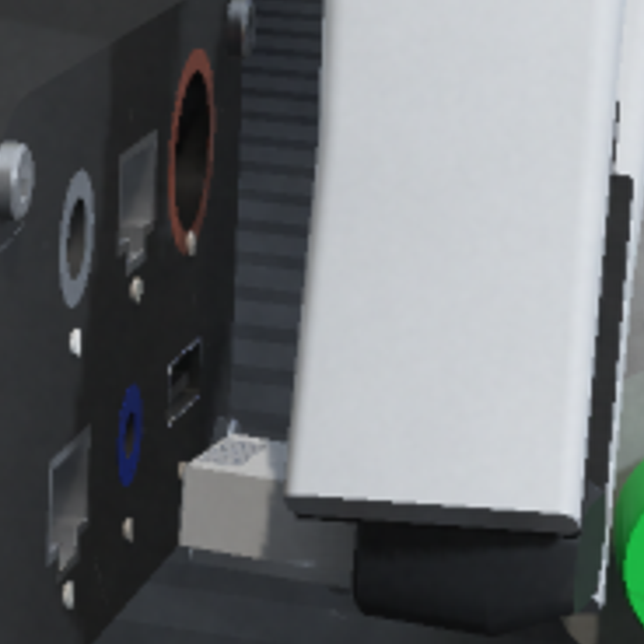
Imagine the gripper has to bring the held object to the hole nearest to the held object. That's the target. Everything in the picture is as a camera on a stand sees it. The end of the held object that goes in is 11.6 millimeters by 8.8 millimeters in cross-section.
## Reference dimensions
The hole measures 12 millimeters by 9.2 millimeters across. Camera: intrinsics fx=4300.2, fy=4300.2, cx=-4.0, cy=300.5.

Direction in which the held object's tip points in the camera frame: [-0.93, -0.14, 0.34]
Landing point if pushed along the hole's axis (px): (69, 476)
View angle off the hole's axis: 77°
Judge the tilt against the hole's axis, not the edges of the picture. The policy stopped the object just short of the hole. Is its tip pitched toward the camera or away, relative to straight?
Its tip is pitched away from the camera.
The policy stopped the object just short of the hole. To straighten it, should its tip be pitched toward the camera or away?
Its tip should be pitched toward the camera.
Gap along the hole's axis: 11.1 mm
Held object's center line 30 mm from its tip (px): (565, 548)
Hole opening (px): (69, 494)
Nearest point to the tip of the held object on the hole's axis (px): (202, 506)
